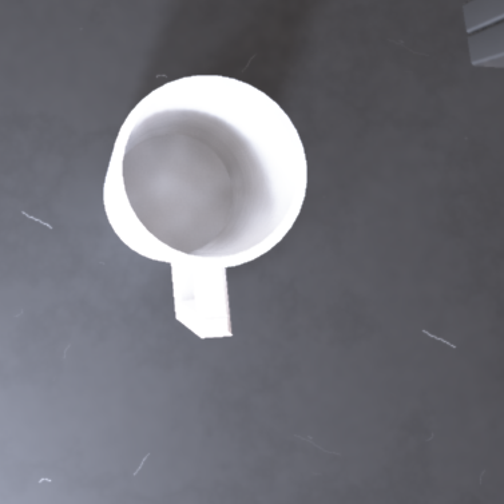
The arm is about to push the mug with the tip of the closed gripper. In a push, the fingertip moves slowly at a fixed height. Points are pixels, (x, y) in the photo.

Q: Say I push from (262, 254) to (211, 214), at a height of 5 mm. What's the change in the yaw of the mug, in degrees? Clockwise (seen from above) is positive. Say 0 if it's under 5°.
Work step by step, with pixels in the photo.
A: In the photo, it goes mostly left.
The center of mass is at (184, 198). Projected to the push's height, it's at (172, 204).
The push's line passes above the center of mass.
Pushing left, above the center of mass, turns it counterclockwise.
Answer: -12
